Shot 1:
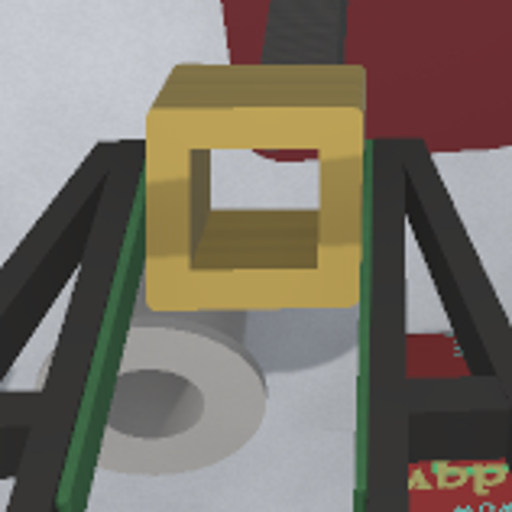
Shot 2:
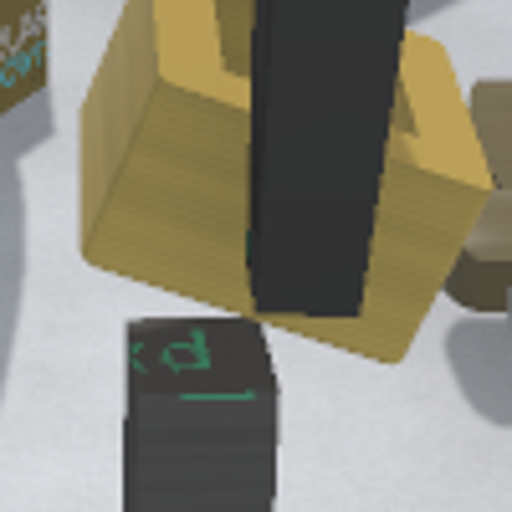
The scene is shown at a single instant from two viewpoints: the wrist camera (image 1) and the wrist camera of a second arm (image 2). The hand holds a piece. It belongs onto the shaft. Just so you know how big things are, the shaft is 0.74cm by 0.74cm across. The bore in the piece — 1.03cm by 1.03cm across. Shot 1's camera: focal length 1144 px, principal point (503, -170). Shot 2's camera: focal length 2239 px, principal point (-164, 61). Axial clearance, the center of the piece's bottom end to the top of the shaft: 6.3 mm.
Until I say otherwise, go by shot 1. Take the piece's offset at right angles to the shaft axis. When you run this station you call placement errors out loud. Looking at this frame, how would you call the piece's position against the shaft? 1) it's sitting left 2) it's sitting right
1

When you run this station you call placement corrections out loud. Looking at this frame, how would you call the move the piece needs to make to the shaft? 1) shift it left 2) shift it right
2

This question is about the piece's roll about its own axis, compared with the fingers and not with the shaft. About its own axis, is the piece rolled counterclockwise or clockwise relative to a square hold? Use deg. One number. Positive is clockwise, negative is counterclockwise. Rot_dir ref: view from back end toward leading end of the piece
0

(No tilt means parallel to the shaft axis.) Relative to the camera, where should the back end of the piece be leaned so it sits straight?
Away from the camera

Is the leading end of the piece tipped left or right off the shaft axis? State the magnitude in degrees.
right, 3°

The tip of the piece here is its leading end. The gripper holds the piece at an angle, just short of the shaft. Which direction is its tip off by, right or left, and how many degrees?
Right, 3 degrees

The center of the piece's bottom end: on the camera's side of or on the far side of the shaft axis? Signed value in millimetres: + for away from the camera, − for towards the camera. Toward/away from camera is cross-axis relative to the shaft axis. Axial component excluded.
-1.3

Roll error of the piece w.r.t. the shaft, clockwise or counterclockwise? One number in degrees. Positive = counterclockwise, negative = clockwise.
-4

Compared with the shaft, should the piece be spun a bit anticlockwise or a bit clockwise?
anticlockwise

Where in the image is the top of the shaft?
(298, 119)

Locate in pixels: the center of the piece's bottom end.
(268, 154)

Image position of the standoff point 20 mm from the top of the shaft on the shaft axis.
(281, 289)

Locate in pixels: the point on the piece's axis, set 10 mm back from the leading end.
(256, 204)

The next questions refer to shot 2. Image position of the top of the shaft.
(200, 354)

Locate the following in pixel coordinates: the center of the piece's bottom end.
(229, 233)

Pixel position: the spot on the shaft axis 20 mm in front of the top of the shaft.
(210, 17)

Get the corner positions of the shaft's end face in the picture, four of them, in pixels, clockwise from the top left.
(125, 319), (259, 315), (280, 392), (138, 395)

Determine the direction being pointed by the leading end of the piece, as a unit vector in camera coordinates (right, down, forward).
[-0.31, 0.84, 0.44]

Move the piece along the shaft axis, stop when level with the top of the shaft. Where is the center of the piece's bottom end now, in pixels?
(226, 332)

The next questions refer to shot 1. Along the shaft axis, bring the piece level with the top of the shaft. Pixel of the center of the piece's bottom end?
(275, 107)

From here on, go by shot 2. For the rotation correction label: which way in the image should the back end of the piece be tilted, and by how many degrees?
Left, 20°

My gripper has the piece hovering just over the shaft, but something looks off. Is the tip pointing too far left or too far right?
Too far left.
